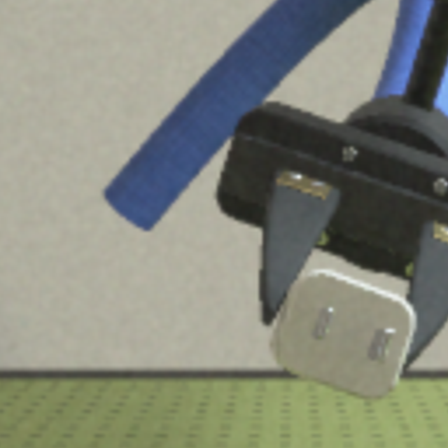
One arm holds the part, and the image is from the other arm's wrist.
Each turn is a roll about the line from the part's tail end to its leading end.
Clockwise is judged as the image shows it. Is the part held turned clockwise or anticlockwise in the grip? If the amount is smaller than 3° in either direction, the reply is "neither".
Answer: neither
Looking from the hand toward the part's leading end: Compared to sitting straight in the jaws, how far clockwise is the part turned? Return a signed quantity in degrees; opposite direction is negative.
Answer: 0
